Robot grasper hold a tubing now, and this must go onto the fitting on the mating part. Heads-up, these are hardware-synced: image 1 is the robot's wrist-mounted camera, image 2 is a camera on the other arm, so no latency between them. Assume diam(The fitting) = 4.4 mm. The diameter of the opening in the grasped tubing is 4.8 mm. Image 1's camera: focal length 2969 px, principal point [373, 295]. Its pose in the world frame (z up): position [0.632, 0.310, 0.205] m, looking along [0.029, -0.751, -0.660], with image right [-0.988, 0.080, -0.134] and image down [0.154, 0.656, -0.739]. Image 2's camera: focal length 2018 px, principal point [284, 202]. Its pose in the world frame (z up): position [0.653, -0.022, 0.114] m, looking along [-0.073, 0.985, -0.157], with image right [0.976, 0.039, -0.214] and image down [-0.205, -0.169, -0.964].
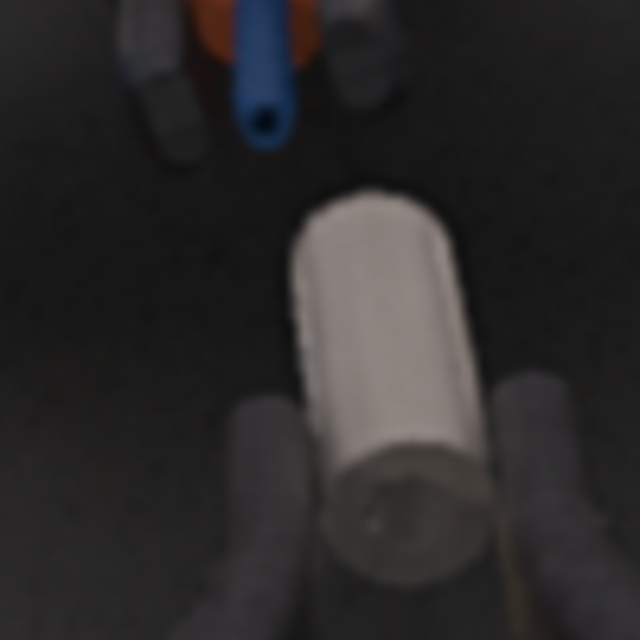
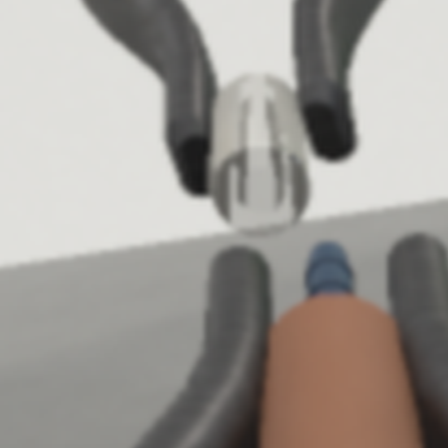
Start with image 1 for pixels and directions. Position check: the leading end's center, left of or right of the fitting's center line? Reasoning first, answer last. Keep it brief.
Leading end at [370, 261], fitting at [266, 124]
Gap along the axis ≈ 20.8 mm
Pushed straight on, it lands at [355, 115]
Its miss has a component of 89.5 px right
Scale that way ≈ 14.62 px/mm
Offset = 89.5 / 14.62 = 6.1 mm
=> right
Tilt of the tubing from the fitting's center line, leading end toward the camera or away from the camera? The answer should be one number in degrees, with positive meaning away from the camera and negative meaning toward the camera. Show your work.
If it were straight, the tubing would be seen about 29° from end-on
It's seen about 31° from end-on
Its rear end leans 31 - 29 = 2° away from the camera, so its leading end points toward the camera
=> -2
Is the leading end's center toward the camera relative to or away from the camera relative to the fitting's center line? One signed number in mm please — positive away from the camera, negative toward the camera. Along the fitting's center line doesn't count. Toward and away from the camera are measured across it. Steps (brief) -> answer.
Image 1: leading end at [370, 261], fitting at [266, 124]
Image 2: leading end at [261, 191], fitting at [327, 258]
Let g be the gap along the axis, d the offset away from image 1's camera, and s the offset to the right in image 1
s ≈ 6.1 mm
In image 1 it looks 8.8 mm out along the axis: 0.44 g + 0.9 d - 0.03 s = 8.8
In image 2 it looks 7.0 mm out along the axis: 0.39 g - 0.89 d - 0.22 s = 7.0
Solving: g = 20.9 mm, d = -0.2 mm
=> -0.2
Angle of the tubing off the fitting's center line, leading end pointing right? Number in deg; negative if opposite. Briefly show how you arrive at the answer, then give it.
Leading end at [370, 261]
20 mm back along its center line: [400, 442]
If it were straight, that would be at [388, 430]
The difference has a component of 11.5 px right
At about 17.7 px/mm, that's 11.5 / 17.7 = 0.6 mm
Its rear end leans asin(0.6 / 20) = 2° that way, so its leading end points left
=> -2
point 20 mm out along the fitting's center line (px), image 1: [272, 263]
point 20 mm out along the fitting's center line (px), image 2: [322, 177]
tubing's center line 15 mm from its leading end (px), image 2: [259, 146]
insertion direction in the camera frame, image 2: [0.01, 0.37, -0.93]
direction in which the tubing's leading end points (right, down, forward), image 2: [0.02, 0.32, -0.95]
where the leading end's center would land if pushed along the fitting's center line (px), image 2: [260, 276]
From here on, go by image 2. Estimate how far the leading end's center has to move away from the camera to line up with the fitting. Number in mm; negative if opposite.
-1.6
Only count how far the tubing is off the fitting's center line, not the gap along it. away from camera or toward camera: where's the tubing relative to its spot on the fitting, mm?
away from camera, 1.6 mm
